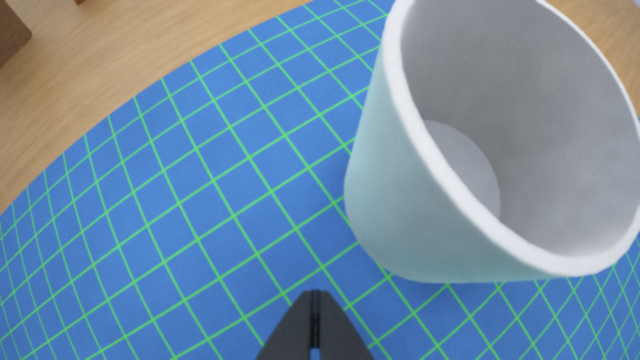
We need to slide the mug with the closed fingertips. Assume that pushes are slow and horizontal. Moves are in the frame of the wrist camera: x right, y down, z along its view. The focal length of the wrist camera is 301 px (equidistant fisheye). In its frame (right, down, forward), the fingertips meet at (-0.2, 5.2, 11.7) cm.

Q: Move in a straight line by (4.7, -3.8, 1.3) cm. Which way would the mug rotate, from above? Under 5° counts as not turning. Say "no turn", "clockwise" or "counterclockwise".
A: no turn

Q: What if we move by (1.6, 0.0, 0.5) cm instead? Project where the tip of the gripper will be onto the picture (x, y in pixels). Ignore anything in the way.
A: (352, 301)

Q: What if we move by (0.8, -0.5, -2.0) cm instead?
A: (336, 317)
